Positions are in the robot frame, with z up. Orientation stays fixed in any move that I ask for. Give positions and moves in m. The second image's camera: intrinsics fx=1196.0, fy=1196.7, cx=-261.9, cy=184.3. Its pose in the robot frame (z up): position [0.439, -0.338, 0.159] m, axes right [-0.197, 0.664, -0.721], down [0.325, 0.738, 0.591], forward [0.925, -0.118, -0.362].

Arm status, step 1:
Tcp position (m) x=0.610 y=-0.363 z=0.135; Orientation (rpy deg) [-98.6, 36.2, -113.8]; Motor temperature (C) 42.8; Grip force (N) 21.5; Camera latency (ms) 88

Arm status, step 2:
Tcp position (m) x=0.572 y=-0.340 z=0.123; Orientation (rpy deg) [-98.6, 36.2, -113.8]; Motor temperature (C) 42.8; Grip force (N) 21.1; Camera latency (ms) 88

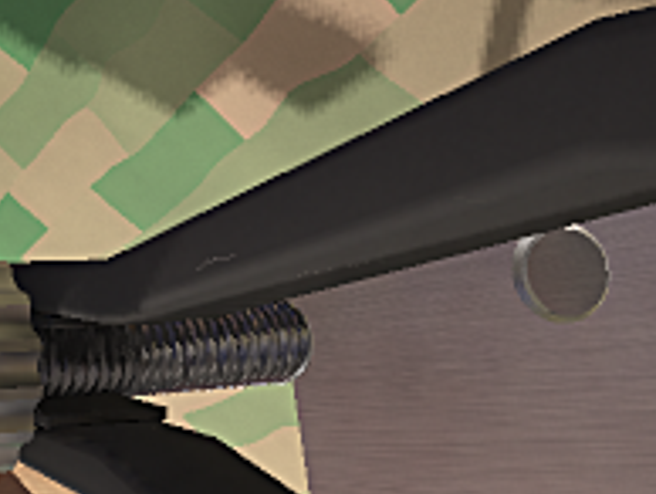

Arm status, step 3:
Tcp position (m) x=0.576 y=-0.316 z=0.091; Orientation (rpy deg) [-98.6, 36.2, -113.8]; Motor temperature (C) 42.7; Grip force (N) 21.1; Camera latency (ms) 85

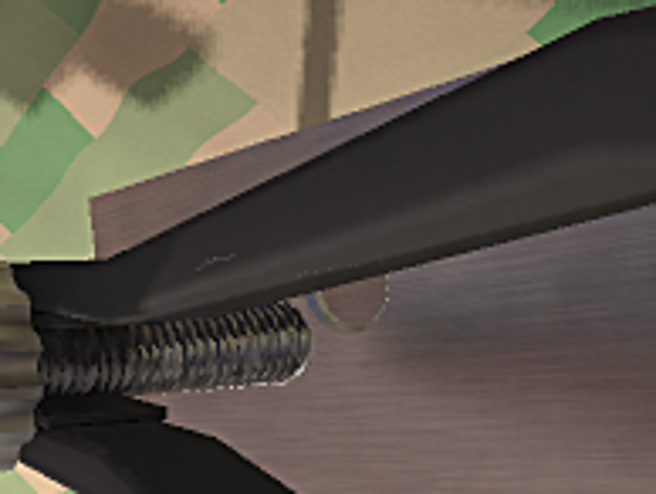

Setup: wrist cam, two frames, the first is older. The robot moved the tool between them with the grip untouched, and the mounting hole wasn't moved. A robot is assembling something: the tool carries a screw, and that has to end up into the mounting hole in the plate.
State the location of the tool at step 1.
x=0.610 y=-0.363 z=0.135
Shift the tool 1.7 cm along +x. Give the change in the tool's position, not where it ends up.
x=0.017 y=0.000 z=0.000
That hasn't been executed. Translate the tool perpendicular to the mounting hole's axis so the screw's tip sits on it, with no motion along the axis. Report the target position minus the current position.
x=-0.002 y=-0.006 z=-0.005
